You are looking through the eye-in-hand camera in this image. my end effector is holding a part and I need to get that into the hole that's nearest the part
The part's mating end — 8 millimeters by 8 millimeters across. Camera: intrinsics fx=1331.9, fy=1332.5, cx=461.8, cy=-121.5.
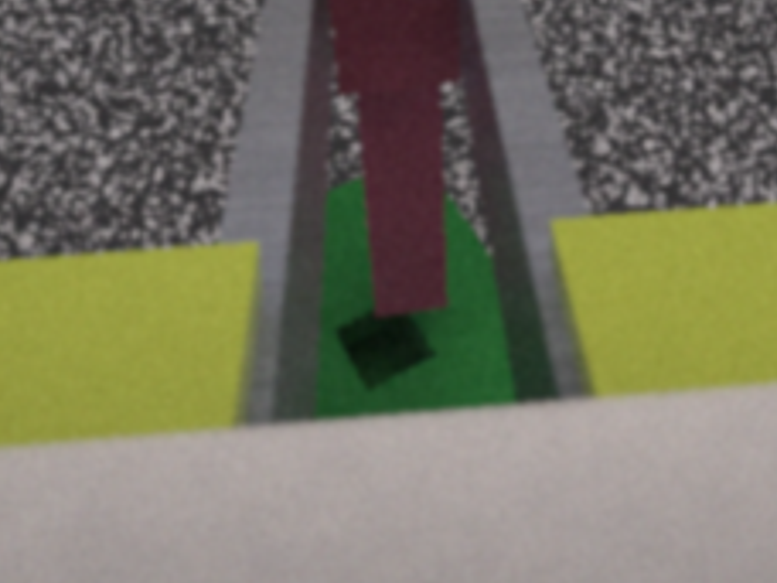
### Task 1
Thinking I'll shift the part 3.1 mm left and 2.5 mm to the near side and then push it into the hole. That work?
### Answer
Not yet. Turn the part 22° counterclockwise, as seen from its top. Then make that move, and guide it straight in.
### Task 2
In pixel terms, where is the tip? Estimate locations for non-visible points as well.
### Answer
[408, 280]
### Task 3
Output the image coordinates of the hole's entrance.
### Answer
[383, 341]
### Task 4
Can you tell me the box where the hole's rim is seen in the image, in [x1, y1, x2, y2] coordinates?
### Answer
[334, 296, 434, 389]
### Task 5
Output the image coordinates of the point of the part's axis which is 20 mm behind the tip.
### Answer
[401, 169]
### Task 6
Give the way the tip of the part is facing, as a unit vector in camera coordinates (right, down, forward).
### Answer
[0.01, 0.77, 0.64]
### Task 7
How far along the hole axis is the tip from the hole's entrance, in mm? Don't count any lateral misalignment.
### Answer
8.3 mm
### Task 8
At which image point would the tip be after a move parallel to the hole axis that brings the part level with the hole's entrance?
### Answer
[409, 320]
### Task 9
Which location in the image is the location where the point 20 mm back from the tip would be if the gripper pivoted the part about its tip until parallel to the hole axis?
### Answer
[403, 172]
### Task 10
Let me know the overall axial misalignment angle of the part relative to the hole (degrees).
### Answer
1
